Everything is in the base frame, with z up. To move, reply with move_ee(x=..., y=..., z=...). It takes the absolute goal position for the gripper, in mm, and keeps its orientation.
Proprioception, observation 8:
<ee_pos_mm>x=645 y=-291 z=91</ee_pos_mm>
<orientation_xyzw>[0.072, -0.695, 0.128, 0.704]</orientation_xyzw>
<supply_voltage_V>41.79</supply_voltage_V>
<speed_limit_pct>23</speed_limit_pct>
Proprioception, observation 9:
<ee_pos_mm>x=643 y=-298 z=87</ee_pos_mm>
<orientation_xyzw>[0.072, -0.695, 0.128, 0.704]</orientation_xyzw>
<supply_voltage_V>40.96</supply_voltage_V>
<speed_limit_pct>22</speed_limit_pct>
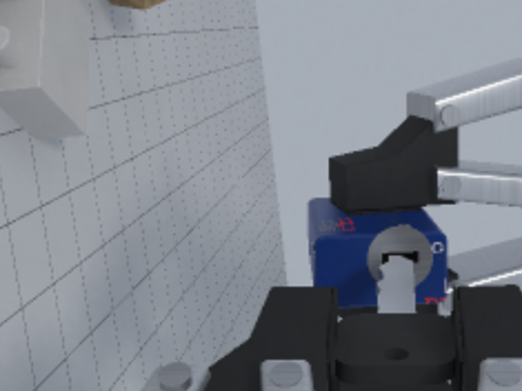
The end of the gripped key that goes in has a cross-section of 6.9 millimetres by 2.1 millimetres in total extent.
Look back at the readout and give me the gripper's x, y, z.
x=643 y=-298 z=87
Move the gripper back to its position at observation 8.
move_ee(x=645, y=-291, z=91)
